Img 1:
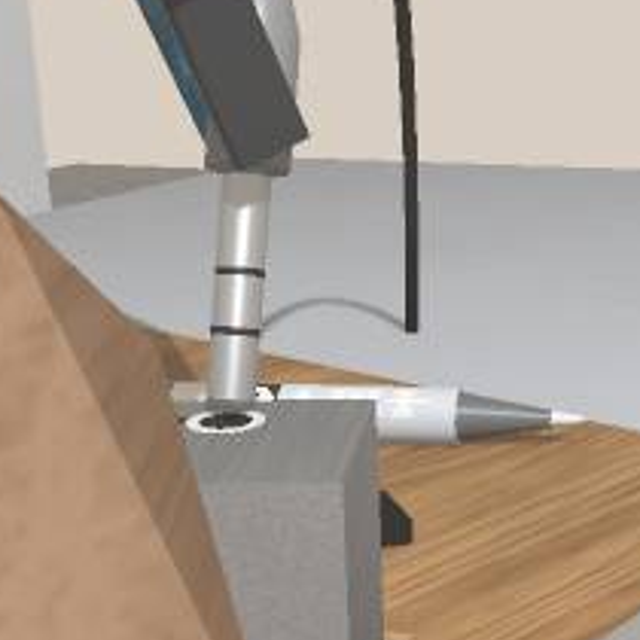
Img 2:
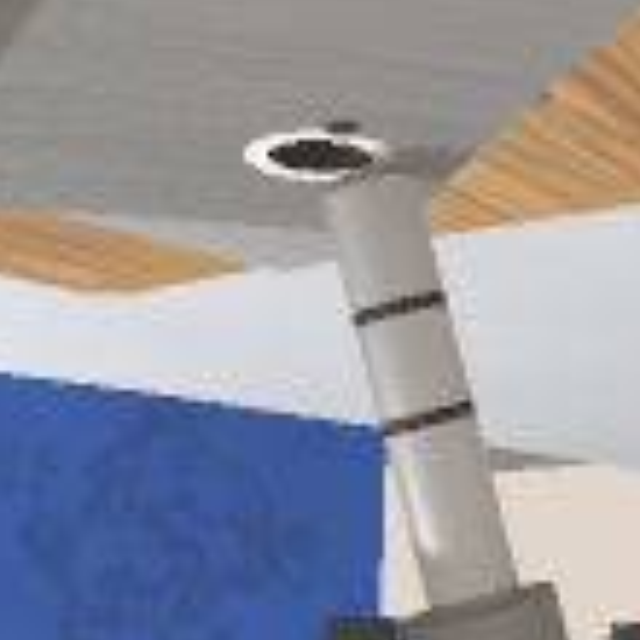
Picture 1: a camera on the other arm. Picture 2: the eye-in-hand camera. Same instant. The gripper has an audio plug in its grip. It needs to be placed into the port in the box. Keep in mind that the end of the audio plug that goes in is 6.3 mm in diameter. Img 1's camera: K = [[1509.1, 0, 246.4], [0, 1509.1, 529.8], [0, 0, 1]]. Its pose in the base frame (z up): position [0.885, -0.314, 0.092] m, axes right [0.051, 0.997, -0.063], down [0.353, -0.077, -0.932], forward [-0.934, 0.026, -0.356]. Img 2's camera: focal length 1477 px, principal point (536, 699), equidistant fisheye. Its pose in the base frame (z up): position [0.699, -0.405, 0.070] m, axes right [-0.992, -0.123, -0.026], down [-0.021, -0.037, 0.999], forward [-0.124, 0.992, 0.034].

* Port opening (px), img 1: (225, 421)
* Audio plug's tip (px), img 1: (230, 407)
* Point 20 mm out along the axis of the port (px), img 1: (214, 263)
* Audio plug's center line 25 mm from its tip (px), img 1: (244, 209)
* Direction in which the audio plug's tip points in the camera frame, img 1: [-0.07, 1.00, 0.06]
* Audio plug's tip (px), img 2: (364, 173)
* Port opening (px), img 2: (320, 156)
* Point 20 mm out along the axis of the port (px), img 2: (305, 454)
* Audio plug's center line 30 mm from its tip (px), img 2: (476, 605)
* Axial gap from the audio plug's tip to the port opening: 0.9 mm
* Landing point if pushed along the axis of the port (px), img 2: (365, 161)
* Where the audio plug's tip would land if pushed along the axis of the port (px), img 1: (230, 414)
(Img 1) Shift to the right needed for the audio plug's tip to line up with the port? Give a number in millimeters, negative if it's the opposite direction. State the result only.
-0.7
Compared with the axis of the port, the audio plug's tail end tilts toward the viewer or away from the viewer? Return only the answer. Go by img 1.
Away
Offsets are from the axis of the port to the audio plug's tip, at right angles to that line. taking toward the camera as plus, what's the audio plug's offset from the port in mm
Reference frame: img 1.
-3.0 mm
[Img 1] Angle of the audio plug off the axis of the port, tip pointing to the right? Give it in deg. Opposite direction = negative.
-8
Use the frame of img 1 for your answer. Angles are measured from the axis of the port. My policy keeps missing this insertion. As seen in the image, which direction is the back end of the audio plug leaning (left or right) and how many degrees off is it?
Right, 8 degrees
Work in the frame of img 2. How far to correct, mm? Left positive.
3.0 mm
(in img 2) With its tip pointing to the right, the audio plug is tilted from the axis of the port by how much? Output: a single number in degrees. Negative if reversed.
-17
